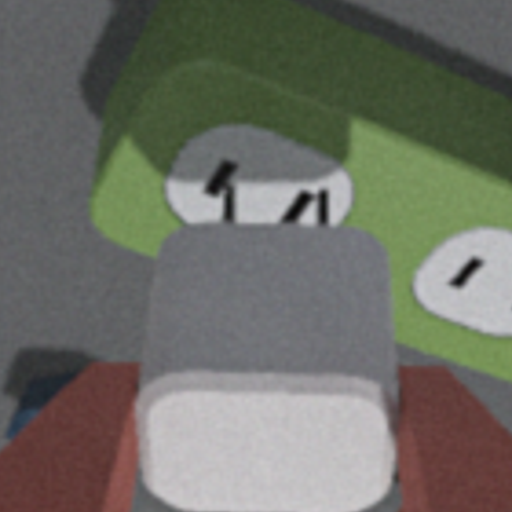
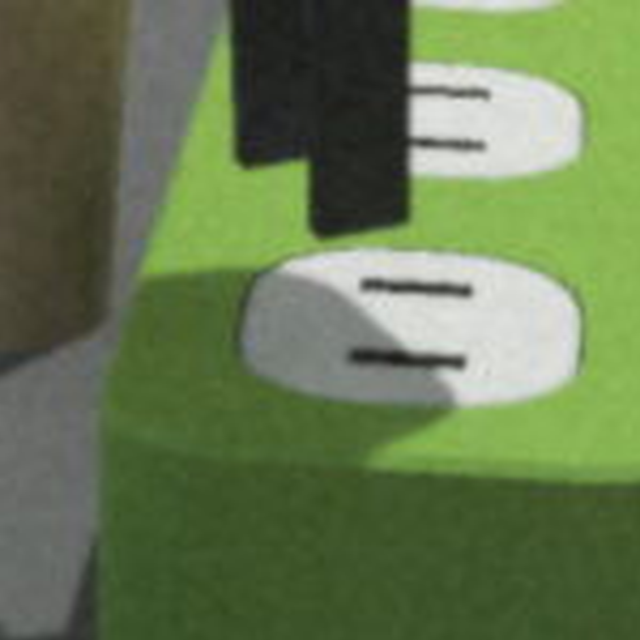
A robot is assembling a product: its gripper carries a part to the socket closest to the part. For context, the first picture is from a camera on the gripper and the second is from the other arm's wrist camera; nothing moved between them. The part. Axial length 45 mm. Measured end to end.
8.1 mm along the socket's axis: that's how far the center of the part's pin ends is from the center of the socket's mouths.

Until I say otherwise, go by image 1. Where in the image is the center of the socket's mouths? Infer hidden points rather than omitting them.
(259, 193)

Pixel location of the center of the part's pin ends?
(276, 202)

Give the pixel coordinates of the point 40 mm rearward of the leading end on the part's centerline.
(267, 422)

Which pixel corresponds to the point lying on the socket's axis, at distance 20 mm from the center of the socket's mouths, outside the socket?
(258, 293)

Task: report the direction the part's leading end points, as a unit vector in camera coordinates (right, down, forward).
[0.02, -0.70, 0.71]

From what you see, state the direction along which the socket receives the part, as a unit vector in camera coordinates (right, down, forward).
[-0.01, -0.75, 0.66]

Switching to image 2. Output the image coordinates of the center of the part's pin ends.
(320, 196)

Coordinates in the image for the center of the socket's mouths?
(411, 322)

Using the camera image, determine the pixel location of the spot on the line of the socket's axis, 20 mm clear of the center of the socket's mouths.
(428, 10)

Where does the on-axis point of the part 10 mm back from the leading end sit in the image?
(317, 40)

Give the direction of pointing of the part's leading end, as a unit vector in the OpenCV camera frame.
[0.01, 0.81, 0.59]

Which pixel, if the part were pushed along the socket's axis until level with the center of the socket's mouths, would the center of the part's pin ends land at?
(316, 318)

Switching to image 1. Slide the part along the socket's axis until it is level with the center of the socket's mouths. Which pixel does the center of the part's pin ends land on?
(276, 164)

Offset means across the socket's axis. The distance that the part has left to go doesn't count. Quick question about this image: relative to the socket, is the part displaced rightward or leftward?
It's displaced rightward.

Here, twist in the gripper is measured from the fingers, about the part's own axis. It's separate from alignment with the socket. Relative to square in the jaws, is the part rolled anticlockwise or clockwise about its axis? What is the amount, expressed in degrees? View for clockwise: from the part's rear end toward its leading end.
0°

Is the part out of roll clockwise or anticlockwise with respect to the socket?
anticlockwise

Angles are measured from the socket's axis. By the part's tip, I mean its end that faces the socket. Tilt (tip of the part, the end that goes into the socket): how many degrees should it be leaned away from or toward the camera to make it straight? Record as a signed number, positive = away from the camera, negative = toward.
-4°

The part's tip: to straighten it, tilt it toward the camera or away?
Toward, by 4°.

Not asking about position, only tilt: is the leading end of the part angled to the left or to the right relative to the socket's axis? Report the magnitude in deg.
right, 1°

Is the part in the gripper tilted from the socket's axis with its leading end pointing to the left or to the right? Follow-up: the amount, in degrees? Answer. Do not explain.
right, 1°

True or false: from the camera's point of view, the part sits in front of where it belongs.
True
